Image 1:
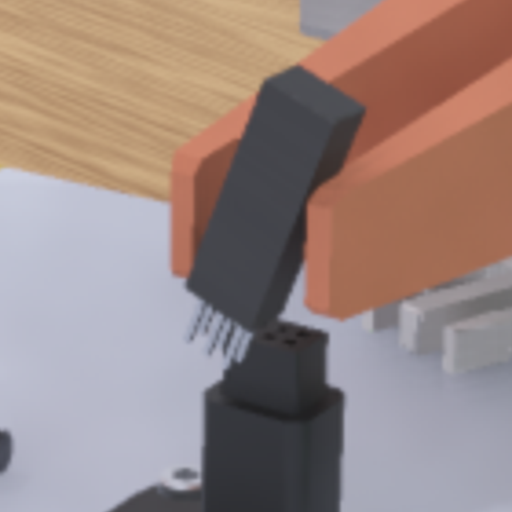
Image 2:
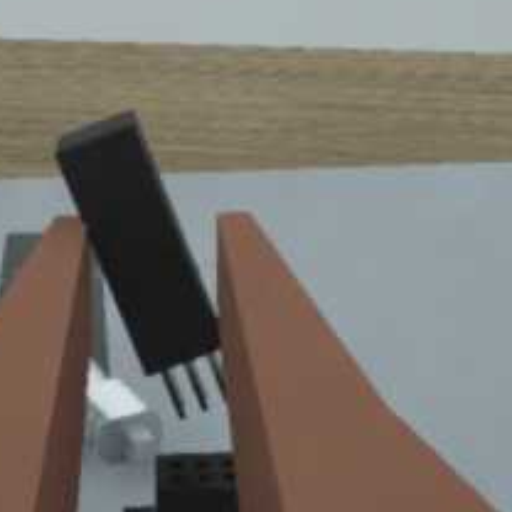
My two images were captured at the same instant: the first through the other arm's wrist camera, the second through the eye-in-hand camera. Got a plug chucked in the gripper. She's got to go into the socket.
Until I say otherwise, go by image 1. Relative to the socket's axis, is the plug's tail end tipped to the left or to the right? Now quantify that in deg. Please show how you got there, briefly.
Tip at (213, 350)
30 mm back along its center line: (309, 108)
If it were straight, that would be at (218, 71)
The difference has a component of 91.3 px to the right
At about 10.28 px/mm, that's 91.3 / 10.28 = 8.9 mm
Its tail end leans asin(8.9 / 30) = 17° that way, so its tip points to the left
Final answer: 17 degrees right
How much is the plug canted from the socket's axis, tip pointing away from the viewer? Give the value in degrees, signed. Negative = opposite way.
11
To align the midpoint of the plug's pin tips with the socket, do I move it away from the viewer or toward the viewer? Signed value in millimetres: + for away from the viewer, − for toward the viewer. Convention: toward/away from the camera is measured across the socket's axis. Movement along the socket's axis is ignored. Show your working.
Image 1: tip at (213, 350), socket at (275, 332)
Image 2: tip at (205, 403), socket at (203, 470)
Let g be the gap along the axis, d the offset away from image 1's camera, and s the offset to the right in image 1
s ≈ -6.4 mm
In image 1 it looks -2.0 mm out along the axis: 0.92 g + 0.4 d = -2.0
In image 2 it looks 6.6 mm out along the axis: 0.88 g - 0.39 d - 0.28 s = 6.6
Solving: g = 1.6 mm, d = -8.7 mm
Final answer: 8.7
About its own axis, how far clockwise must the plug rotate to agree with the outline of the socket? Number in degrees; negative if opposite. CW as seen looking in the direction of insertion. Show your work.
Across its tip, its midline runs from (191, 334) to (235, 365)
Matched to the socket, that would run from (191, 335) to (235, 365)
So it's rolled about 1° clockwise
Final answer: -1
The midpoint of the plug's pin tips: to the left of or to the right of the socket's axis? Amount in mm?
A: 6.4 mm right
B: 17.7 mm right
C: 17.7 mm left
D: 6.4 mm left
D
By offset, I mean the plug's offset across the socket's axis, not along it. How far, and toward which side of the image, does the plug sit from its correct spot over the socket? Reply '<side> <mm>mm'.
left 6.4mm
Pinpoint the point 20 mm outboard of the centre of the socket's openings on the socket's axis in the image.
(281, 154)
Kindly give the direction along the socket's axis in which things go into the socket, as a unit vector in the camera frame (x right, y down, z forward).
[0.01, 0.92, 0.40]
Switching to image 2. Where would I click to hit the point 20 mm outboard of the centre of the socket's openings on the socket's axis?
(200, 272)
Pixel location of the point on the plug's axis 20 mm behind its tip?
(136, 233)
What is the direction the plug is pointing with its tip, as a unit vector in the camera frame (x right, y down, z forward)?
[0.37, 0.92, 0.10]
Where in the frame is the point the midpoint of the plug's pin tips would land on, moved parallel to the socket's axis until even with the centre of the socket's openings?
(205, 417)
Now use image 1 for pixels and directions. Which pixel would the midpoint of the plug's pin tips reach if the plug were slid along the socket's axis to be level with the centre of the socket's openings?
(213, 364)
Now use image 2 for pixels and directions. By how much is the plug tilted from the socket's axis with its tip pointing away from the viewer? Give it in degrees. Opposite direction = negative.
1
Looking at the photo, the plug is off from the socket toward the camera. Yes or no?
No
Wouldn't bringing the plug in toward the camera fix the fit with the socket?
Yes
